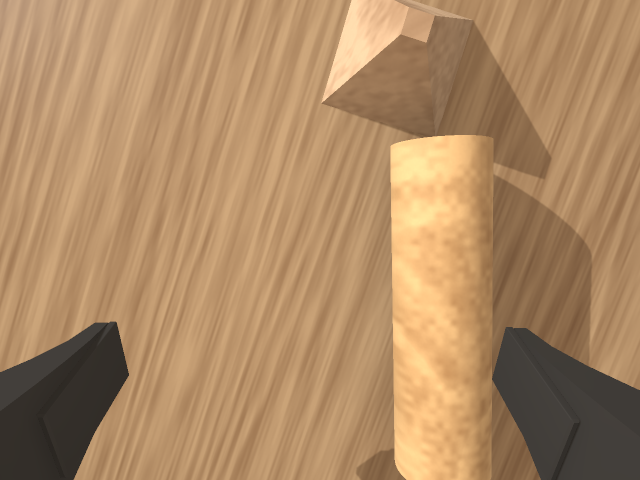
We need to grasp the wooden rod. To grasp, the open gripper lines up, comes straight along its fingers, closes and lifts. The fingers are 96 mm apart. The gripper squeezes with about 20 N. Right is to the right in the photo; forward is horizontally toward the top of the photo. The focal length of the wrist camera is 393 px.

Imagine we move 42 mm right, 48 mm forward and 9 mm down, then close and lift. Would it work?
No

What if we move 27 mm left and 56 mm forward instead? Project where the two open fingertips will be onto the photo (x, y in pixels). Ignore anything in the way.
(3, 123) and (397, 131)

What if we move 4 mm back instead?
(126, 364) and (499, 368)

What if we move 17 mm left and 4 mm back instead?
(55, 365) and (430, 370)
